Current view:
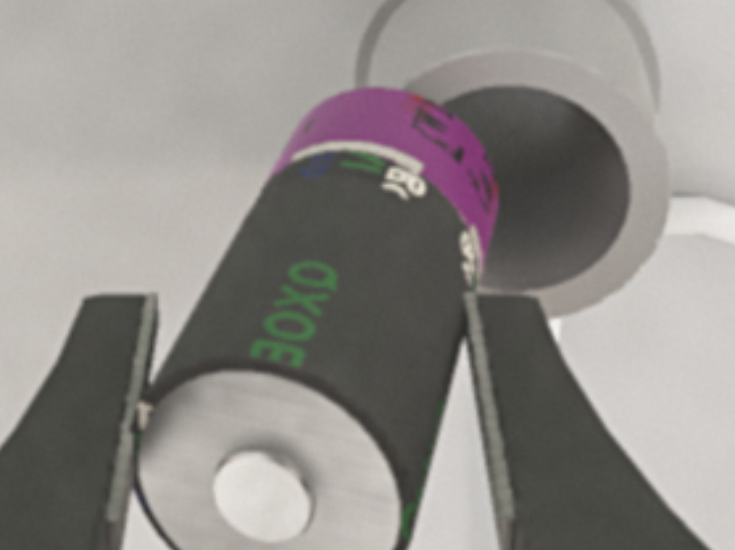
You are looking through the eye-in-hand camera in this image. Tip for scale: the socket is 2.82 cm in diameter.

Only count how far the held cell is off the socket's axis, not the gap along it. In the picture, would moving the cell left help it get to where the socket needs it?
No
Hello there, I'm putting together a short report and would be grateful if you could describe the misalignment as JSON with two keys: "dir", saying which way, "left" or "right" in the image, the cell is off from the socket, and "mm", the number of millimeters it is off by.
{"dir": "left", "mm": 14}
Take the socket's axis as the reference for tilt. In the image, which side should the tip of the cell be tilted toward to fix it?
Left
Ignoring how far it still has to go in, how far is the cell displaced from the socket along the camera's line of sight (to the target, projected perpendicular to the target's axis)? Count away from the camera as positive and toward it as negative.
-1 mm
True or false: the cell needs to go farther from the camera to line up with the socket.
True
